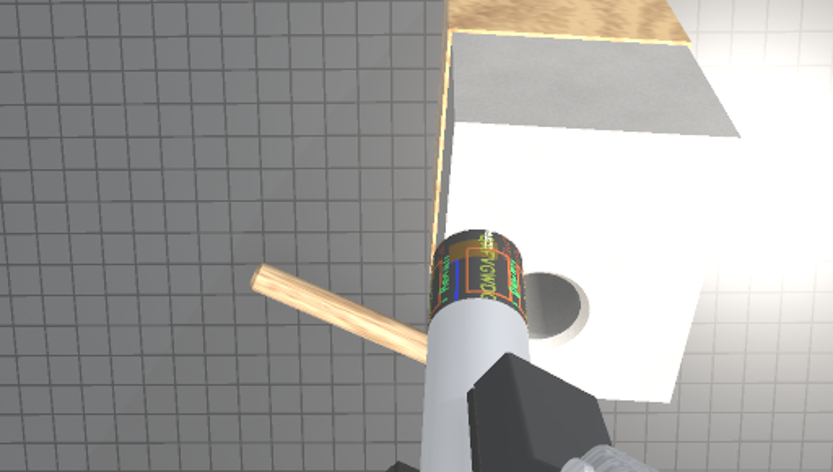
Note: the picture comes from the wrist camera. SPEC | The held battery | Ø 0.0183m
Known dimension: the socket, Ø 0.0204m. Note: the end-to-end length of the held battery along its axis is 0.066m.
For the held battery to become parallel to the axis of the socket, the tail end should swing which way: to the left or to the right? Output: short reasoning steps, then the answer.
Tip at (477, 264)
30 mm back along its center line: (478, 375)
If it were straight, that would be at (483, 370)
The difference has a component of 5.5 px to the left
At about 5.79 px/mm, that's 5.5 / 5.79 = 0.9 mm
Its tail end leans asin(0.9 / 30) = 2° that way, so its tip points to the right
Final answer: Right
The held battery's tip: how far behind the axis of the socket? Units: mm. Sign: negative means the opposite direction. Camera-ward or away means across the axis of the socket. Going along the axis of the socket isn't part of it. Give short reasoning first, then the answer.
Tip at (477, 264), socket at (538, 312)
Gap along the axis ≈ 19.0 mm
Pushed straight in, it lands at (474, 211)
Its miss has a component of 106.5 px toward the viewer
Scale that way ≈ 3.51 px/mm
Offset = 106.5 / 3.51 = 30.3 mm
Final answer: -30.3
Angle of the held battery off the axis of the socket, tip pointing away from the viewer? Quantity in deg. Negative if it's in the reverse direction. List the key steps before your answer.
If it were straight, the held battery would be seen about 38° from end-on
It's seen about 40° from end-on
Its tail end leans 40 - 38 = 2° away from the viewer, so its tip points toward the viewer
Final answer: -2
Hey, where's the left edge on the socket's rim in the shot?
(495, 315)
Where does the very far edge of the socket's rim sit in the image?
(541, 344)
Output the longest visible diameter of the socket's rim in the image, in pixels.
87 px
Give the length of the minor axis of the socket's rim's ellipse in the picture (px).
66 px
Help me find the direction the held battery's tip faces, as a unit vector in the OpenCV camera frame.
[0.06, -0.54, 0.84]
